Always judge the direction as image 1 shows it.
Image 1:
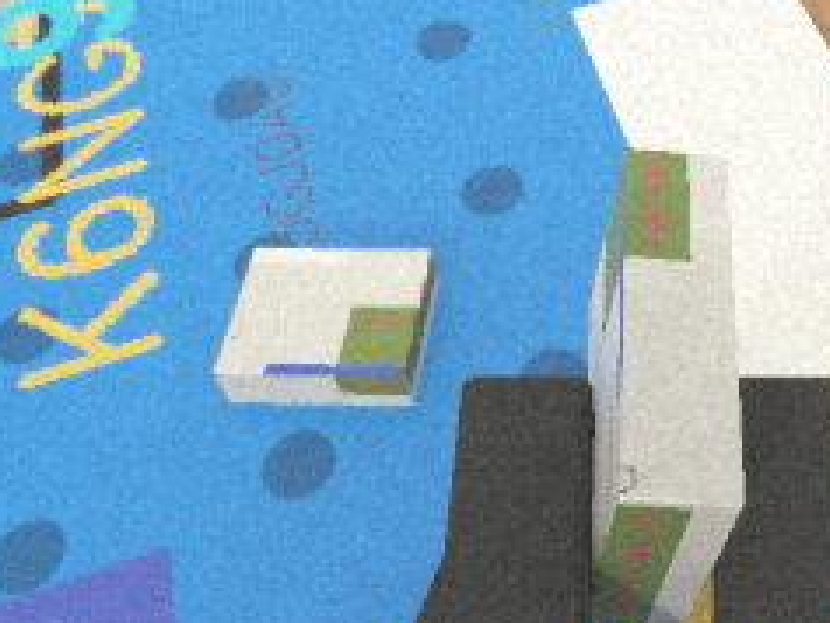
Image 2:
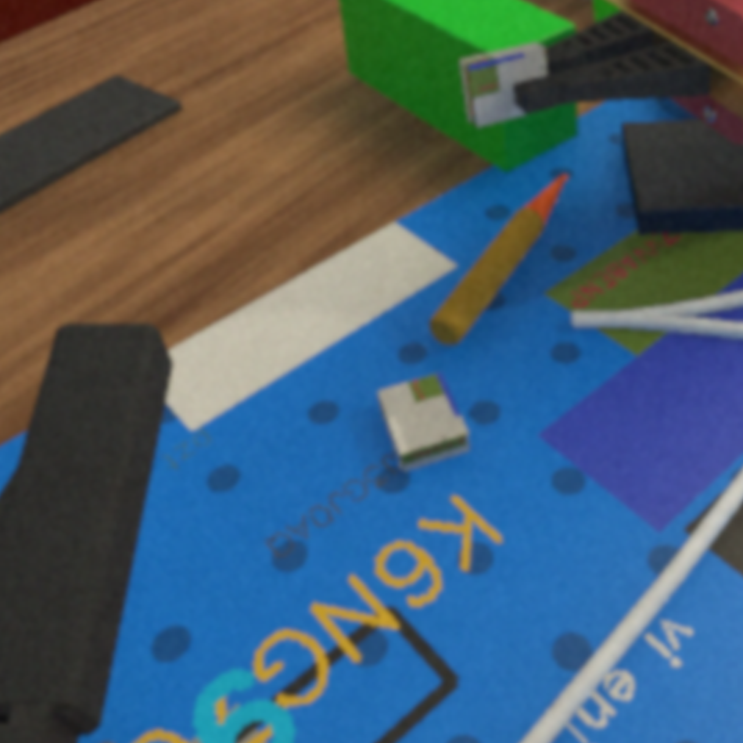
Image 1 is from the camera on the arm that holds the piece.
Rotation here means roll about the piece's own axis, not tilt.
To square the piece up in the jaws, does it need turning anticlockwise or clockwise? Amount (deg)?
9° anticlockwise
